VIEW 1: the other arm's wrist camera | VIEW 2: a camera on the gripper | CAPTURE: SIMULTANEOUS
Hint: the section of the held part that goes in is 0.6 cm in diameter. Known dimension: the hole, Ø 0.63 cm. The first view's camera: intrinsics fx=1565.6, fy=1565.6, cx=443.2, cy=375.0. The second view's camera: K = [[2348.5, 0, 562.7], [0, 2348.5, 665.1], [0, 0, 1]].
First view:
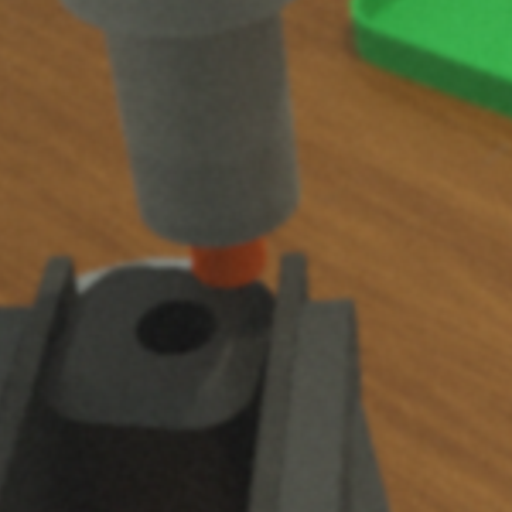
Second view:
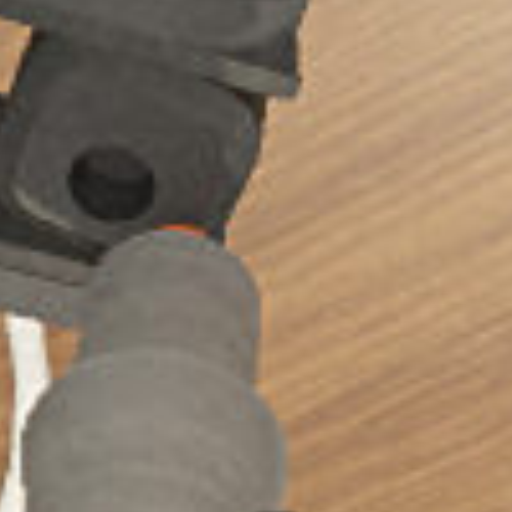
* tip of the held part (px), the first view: (229, 264)
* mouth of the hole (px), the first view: (176, 327)
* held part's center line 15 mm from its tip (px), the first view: (205, 103)
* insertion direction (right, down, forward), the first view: [0.03, 0.71, 0.71]
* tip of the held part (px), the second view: (180, 259)
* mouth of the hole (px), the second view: (111, 184)
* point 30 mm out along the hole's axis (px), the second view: (57, 414)
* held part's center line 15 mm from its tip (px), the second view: (166, 372)
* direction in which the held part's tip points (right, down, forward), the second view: [-0.06, -0.65, 0.76]
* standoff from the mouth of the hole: 0.9 mm
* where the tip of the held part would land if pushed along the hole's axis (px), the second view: (181, 253)
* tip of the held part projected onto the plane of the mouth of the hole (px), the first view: (231, 272)

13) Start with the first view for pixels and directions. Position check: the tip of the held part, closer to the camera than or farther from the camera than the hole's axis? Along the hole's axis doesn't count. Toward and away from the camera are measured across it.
farther

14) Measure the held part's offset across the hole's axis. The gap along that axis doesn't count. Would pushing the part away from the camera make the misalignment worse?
Yes

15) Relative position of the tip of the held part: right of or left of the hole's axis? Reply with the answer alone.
right

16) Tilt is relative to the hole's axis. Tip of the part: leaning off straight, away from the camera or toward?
Toward

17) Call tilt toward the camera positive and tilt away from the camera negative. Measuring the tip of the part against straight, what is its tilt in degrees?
+2°

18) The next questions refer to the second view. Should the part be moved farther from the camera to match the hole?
No

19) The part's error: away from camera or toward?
Away from the camera.
